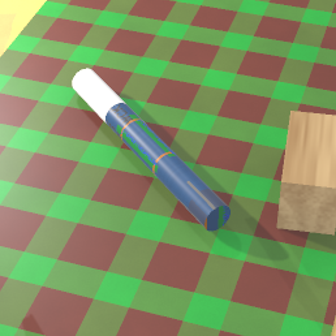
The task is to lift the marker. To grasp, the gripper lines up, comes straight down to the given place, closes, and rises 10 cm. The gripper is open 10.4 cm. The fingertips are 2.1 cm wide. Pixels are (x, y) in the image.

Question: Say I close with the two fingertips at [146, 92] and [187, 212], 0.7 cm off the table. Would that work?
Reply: No
